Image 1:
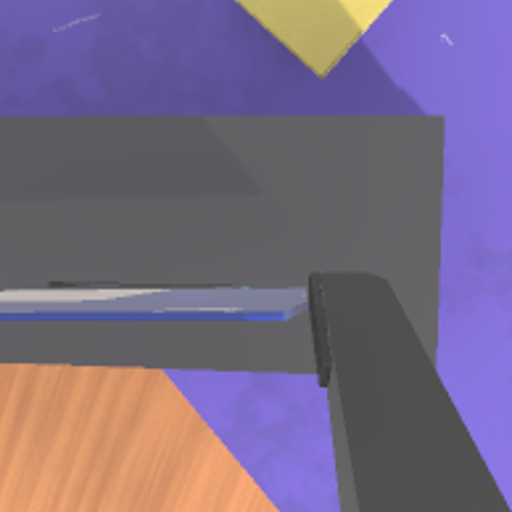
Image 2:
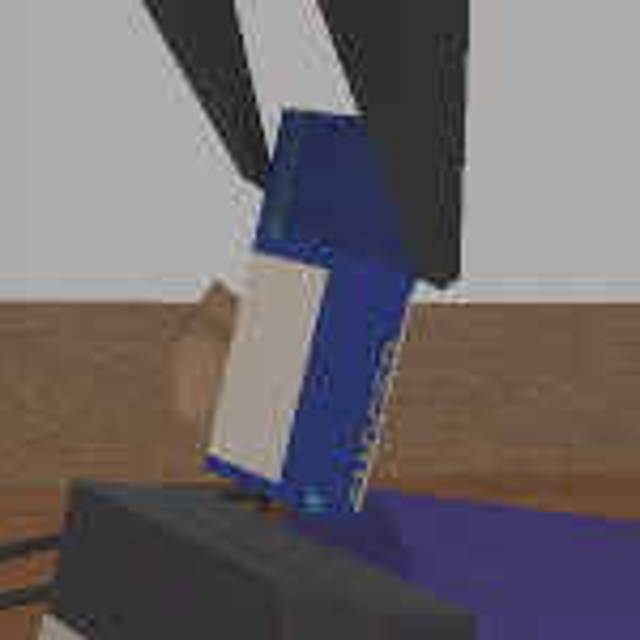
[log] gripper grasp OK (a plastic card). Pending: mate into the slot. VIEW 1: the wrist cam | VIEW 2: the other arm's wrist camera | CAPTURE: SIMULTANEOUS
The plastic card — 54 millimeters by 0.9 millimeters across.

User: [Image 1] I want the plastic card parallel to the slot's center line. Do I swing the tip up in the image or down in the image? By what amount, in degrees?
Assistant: 0 degrees
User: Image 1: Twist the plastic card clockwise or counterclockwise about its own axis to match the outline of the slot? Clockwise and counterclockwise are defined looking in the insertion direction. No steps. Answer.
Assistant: Clockwise
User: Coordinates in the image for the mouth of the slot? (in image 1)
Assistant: x=195, y=288
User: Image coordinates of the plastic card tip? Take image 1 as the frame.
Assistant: x=174, y=291
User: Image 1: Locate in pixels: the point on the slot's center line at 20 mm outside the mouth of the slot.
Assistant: x=174, y=291
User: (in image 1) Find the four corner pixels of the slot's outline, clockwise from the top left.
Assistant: x=54, y=281, x=342, y=288, x=342, y=295, x=54, y=288
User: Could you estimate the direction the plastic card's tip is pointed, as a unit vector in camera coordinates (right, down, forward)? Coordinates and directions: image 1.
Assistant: [0.19, -0.07, 0.98]
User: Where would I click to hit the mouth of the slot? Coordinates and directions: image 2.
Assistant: x=265, y=555
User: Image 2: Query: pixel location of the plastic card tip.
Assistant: x=274, y=499
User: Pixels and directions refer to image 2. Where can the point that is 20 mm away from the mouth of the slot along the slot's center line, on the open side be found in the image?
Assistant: x=284, y=474
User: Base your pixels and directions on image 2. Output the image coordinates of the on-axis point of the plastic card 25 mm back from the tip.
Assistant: x=299, y=394
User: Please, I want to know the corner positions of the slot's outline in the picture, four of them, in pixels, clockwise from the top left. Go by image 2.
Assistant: x=199, y=524, x=203, y=524, x=338, y=591, x=334, y=591
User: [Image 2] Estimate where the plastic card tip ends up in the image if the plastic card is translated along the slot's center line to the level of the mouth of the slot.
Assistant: x=261, y=554
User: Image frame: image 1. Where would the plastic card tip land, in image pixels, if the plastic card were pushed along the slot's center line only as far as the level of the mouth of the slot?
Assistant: x=188, y=289
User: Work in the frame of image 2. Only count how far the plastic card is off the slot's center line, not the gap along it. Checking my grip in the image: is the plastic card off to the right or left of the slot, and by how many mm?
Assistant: Left, 0.9 mm
